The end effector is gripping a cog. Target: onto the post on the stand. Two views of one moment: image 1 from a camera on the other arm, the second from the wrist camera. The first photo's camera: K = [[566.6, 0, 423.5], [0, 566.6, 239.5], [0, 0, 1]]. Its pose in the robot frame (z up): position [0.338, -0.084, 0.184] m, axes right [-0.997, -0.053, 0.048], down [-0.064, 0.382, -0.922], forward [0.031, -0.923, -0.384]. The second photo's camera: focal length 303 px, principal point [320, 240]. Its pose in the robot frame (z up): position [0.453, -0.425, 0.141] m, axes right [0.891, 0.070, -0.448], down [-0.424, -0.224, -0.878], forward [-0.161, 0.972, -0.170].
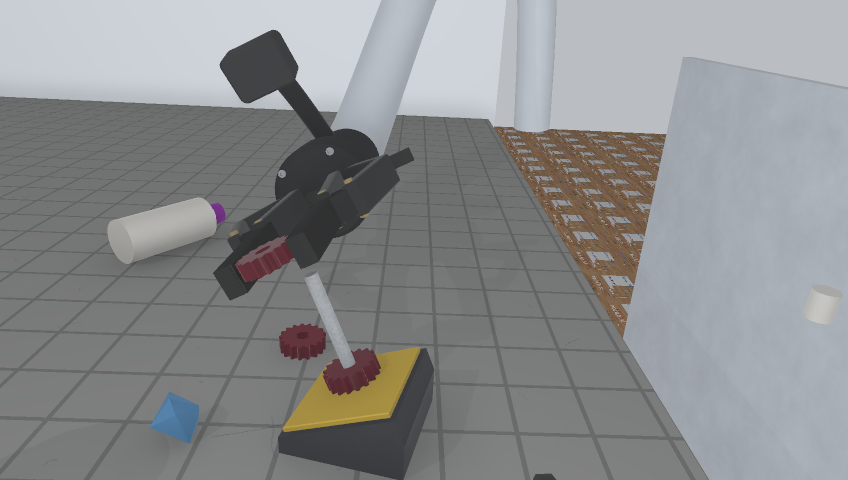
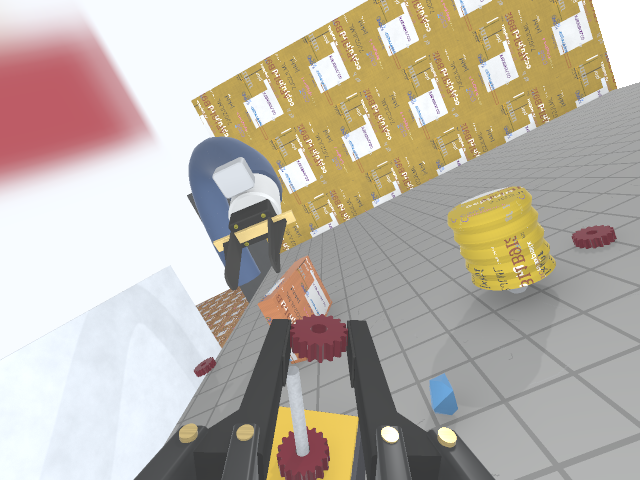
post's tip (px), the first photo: [310, 274]
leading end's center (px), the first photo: [271, 265]
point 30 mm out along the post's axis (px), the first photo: [283, 211]
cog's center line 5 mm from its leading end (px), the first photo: [266, 255]
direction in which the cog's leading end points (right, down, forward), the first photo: [0.42, 0.86, 0.28]
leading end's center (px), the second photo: [318, 344]
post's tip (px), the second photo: [292, 370]
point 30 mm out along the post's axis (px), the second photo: [284, 311]
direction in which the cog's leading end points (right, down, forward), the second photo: [-0.01, 0.96, 0.27]
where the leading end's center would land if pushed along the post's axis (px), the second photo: [320, 362]
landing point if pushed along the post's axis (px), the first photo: [281, 286]
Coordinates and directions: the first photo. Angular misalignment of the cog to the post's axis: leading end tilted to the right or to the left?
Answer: right
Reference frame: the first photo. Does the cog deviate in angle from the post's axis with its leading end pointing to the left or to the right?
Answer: right
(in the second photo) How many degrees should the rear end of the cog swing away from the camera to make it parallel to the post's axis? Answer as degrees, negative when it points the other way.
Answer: 0
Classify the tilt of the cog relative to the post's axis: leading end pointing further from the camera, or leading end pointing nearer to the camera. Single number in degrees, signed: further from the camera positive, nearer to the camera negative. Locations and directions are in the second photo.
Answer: 0
